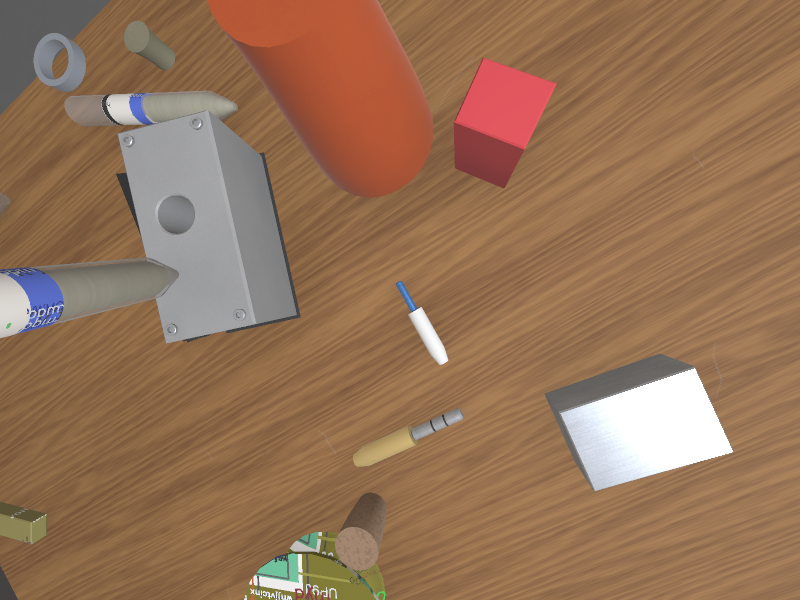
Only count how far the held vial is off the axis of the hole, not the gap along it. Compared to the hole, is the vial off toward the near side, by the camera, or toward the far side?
Toward the near side, 6.4 mm.
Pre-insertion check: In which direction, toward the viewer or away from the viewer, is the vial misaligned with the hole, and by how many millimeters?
Toward the viewer, 6.4 mm
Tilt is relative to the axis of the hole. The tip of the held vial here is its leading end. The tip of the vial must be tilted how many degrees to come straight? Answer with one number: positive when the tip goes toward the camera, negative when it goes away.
+4°
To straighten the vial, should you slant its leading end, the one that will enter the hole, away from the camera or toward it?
toward
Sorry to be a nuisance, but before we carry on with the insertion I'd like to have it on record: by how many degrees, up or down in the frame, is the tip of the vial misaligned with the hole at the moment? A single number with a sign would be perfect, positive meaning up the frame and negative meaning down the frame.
+9°
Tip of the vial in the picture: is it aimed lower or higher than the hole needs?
higher
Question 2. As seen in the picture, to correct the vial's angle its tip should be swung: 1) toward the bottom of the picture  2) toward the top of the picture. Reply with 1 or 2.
1
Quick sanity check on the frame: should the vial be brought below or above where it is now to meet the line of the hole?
Above
